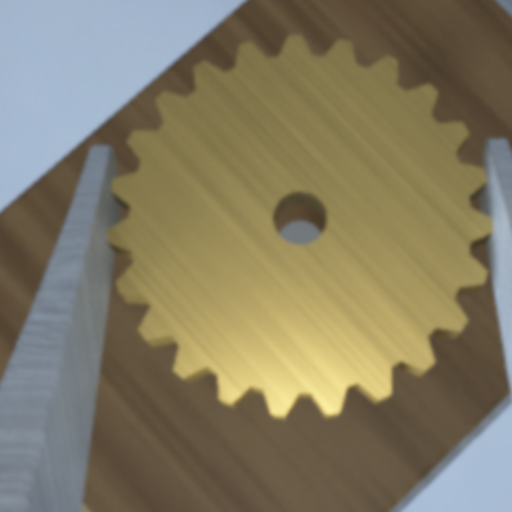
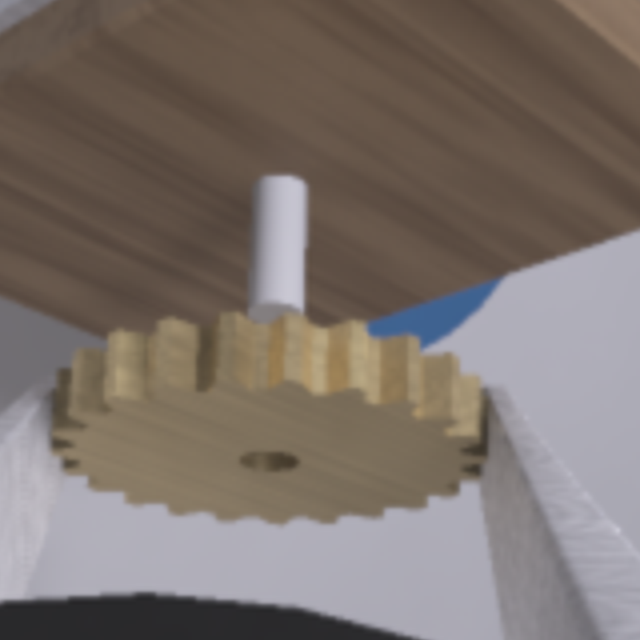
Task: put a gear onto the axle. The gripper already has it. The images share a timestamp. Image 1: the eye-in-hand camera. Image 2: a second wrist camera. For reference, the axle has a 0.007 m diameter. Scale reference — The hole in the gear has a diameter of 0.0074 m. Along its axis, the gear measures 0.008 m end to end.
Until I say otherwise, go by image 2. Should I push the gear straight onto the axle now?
Yes. It's lined up and straight, so slide it straight on.
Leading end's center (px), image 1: (300,229)
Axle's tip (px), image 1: (300,243)
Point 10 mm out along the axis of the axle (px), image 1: (300,231)
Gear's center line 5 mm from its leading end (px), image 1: (300,222)
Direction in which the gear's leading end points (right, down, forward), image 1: [0.01, 0.28, 0.96]
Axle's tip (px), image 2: (275,314)
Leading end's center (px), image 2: (271,401)
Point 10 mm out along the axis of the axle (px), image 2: (272,388)
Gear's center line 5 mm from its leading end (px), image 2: (270,439)
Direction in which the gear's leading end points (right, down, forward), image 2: [0.02, -0.93, 0.37]
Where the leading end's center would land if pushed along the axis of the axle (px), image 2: (274,313)
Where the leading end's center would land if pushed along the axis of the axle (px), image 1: (300,244)
